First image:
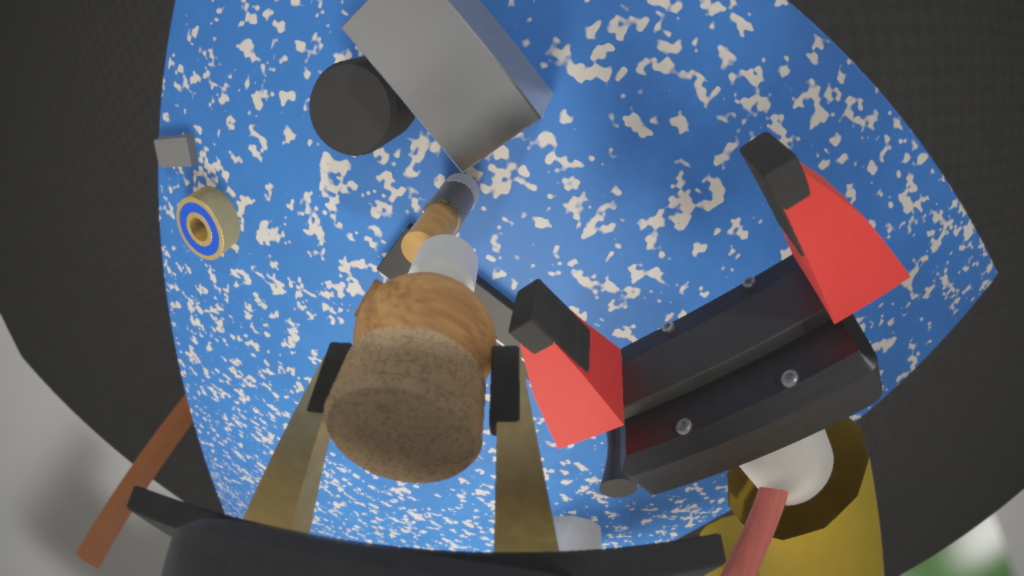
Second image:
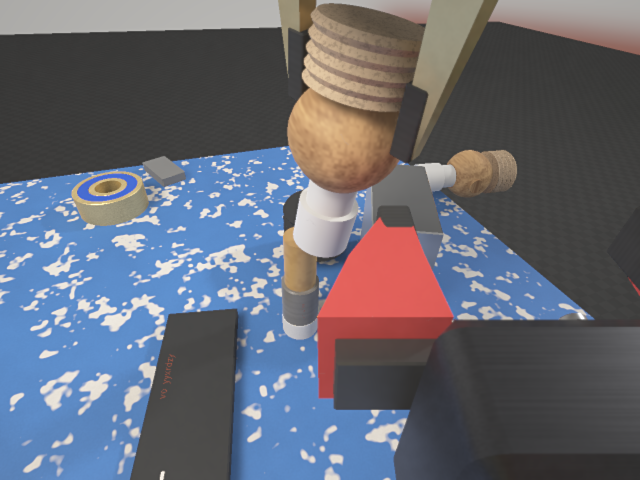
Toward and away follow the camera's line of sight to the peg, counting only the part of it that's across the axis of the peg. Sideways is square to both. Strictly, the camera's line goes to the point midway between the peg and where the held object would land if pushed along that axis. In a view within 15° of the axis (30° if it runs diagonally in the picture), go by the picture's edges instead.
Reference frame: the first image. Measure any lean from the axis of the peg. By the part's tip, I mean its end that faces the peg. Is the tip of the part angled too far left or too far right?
Too far left
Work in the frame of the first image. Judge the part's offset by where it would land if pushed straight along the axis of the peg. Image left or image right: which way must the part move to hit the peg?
Image left
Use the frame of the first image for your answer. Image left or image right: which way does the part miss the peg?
Image right
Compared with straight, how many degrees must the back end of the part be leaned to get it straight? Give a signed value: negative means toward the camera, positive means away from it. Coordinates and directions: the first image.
+8°
